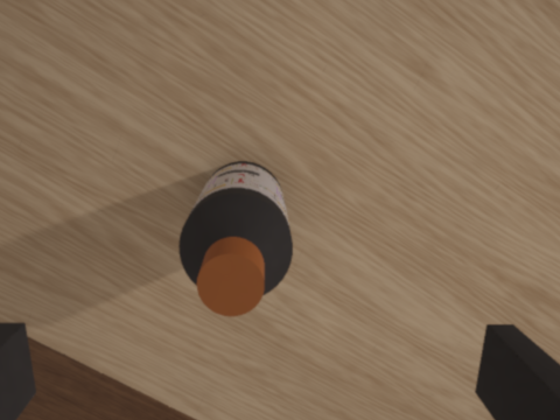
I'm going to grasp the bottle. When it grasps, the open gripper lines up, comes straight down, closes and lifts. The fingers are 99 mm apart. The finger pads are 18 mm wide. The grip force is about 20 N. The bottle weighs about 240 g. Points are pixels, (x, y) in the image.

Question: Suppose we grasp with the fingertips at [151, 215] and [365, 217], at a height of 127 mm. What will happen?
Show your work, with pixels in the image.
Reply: Way in: clear.
The fingers overlap it by 32 mm from their tips.
They only catch its edge, so the first finger pushes it aside.
Answer: A finger catches its edge, and pushes it aside.
